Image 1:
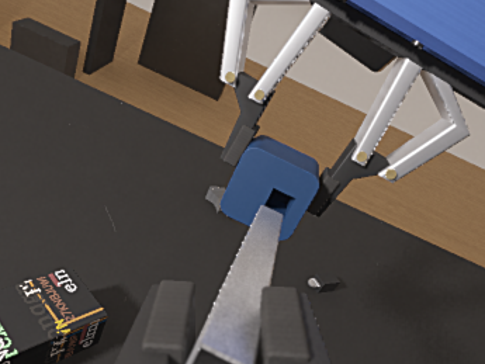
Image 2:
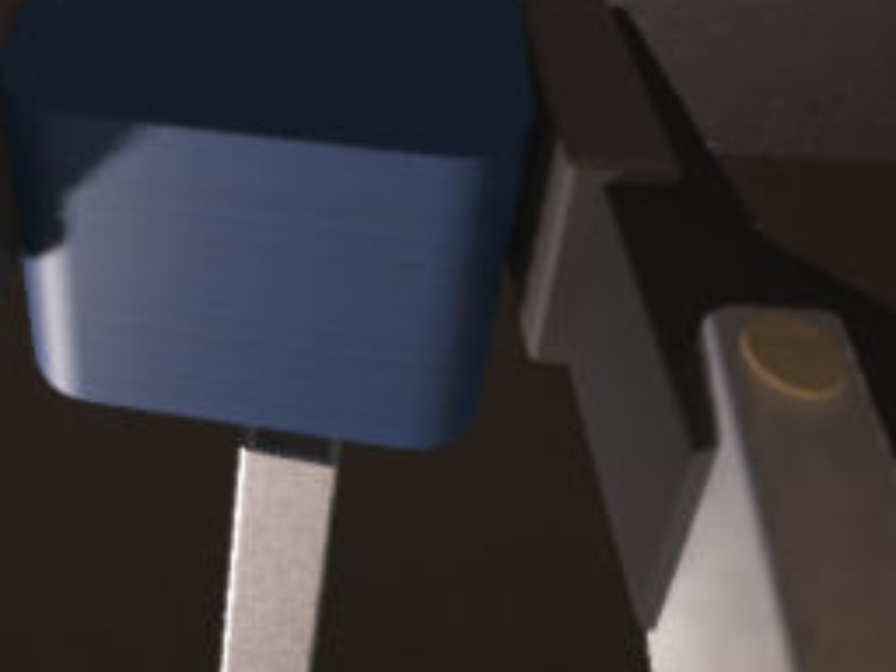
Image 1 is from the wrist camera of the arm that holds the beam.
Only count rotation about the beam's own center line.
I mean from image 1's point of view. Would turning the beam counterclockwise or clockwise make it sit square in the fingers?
counterclockwise

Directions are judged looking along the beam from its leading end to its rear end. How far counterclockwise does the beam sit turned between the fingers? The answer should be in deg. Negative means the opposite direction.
22

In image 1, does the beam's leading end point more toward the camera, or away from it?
away

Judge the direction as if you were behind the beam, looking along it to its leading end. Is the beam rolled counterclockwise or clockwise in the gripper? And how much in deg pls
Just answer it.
clockwise, 22°

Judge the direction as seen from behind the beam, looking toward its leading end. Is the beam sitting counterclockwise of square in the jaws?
no

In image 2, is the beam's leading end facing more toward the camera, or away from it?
toward
